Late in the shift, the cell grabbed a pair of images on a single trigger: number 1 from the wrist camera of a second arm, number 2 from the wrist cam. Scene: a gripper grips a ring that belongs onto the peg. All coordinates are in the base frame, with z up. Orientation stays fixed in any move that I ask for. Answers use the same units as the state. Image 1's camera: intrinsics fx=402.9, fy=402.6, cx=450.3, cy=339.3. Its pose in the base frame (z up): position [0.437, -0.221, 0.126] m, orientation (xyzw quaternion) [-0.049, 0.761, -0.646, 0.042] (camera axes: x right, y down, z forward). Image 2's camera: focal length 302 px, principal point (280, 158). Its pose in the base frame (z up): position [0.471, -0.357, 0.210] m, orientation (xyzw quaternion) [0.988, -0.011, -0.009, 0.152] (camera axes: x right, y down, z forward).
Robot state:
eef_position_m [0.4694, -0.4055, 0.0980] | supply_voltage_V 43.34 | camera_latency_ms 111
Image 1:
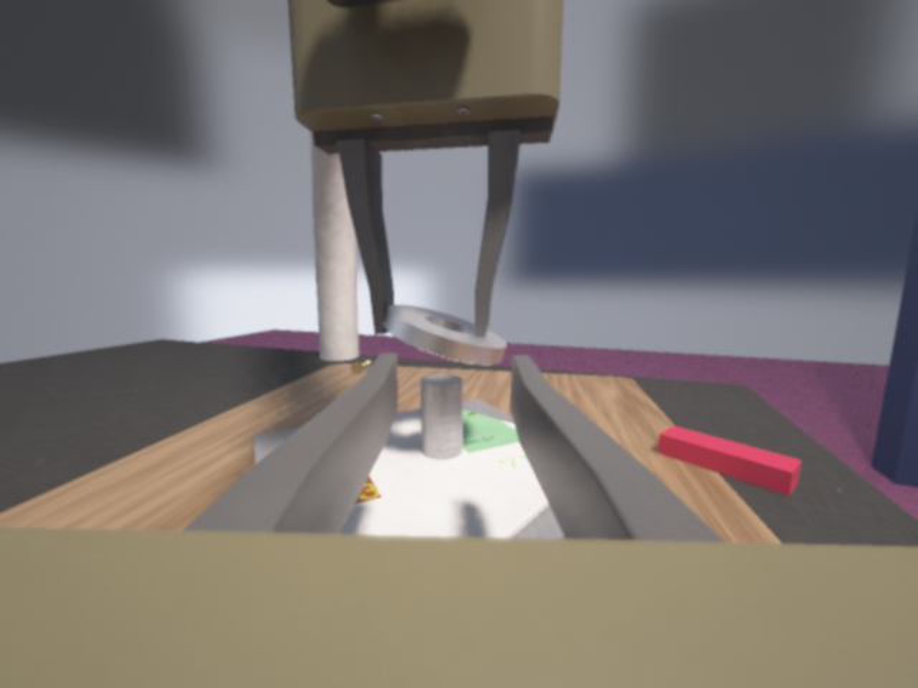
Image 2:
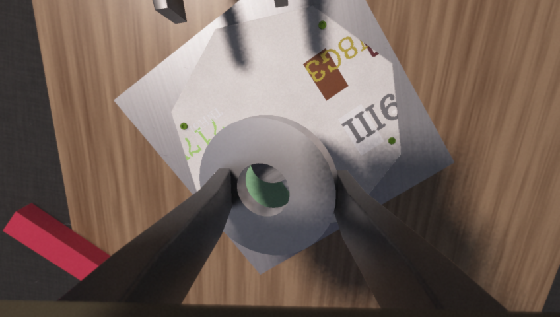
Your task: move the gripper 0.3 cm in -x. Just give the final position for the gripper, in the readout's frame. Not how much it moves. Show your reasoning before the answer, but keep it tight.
Now at [0.4694, -0.4055, 0.0980]
Move by [-0.0030, 0.0000, 0.0000]
x: 0.4694 - 0.0030 = 0.4664
y: -0.4055 + 0.0000 = -0.4055
z: 0.0980 + 0.0000 = 0.0980
Answer: [0.4664, -0.4055, 0.0980]
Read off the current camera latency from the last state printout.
111 ms
